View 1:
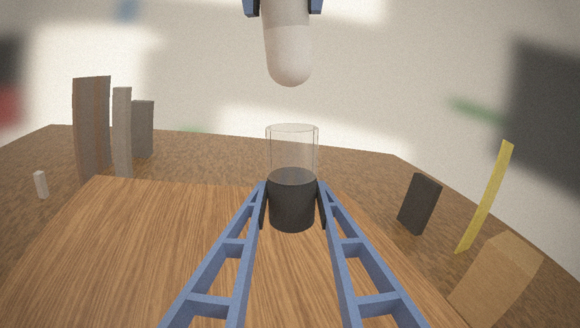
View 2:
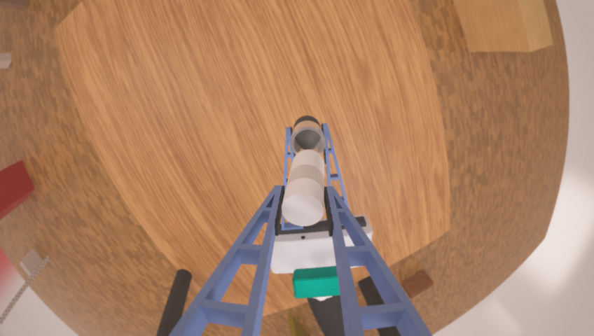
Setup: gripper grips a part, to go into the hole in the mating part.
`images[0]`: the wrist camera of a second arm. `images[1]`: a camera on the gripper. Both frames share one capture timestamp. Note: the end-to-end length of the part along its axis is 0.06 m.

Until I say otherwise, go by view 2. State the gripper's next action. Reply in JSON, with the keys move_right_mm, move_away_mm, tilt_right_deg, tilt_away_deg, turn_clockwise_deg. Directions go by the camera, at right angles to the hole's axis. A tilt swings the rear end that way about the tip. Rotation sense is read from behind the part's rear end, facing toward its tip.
{"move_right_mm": -0.2, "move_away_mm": -4.8, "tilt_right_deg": 5, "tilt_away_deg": -9, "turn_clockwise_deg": 0}
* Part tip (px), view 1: (292,86)
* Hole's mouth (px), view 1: (292,127)
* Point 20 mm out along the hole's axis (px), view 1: (292,90)
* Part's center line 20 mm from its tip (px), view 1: (288,47)
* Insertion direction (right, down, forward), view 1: [0.00, 0.94, 0.34]
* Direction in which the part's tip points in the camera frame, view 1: [0.09, 0.88, 0.47]
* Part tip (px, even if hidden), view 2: (309,158)
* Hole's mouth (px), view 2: (308,143)
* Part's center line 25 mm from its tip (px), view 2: (306,176)
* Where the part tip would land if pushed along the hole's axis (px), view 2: (308,149)
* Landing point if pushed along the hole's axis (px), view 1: (292,128)
